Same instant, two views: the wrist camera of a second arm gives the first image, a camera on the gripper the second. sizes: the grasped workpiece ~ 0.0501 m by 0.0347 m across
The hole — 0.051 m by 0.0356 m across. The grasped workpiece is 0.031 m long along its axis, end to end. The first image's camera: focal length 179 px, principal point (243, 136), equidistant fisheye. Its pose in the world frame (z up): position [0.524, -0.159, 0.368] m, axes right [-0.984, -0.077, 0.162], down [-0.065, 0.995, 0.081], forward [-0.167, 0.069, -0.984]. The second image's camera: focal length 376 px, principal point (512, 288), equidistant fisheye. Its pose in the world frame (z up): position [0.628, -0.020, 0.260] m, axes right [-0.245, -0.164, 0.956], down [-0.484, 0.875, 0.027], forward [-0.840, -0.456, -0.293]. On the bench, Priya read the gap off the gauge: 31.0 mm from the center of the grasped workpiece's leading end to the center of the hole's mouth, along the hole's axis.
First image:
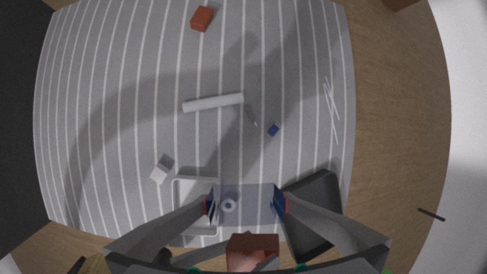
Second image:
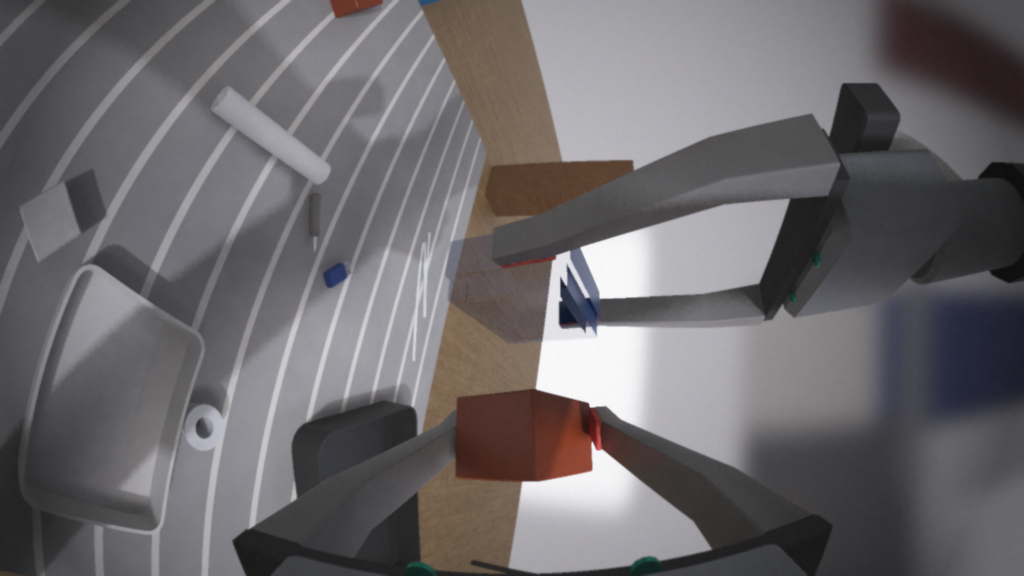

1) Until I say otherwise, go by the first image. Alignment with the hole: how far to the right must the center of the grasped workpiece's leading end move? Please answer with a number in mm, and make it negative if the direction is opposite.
-7.2

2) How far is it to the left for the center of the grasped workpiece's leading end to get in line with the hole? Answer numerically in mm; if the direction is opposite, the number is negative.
7.2

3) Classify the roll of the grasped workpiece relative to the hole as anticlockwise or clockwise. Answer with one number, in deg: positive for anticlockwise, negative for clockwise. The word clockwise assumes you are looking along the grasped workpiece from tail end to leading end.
10.9

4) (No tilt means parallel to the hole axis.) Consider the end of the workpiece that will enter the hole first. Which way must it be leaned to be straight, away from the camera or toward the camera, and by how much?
Toward the camera, 4.1°

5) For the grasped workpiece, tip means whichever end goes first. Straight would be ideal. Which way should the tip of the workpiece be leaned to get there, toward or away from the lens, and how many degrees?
Toward the lens, 4.1°

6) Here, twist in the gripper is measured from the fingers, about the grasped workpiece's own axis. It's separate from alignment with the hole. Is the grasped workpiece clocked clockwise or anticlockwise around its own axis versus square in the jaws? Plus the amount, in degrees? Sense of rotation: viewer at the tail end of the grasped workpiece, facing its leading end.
anticlockwise, 29.7°

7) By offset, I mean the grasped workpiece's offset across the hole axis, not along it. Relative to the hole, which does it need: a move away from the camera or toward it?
toward

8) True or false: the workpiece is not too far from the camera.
False
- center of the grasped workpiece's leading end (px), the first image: (253, 240)
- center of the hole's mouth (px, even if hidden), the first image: (245, 215)
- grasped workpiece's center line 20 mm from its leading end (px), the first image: (253, 256)
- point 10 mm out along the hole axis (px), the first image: (245, 224)
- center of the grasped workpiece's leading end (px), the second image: (528, 400)
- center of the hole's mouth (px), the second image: (531, 321)
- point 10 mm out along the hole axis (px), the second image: (530, 345)
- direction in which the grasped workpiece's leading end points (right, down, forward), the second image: [-0.01, -0.91, 0.42]
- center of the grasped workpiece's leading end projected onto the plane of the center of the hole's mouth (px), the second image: (531, 327)
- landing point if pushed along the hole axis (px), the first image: (253, 213)
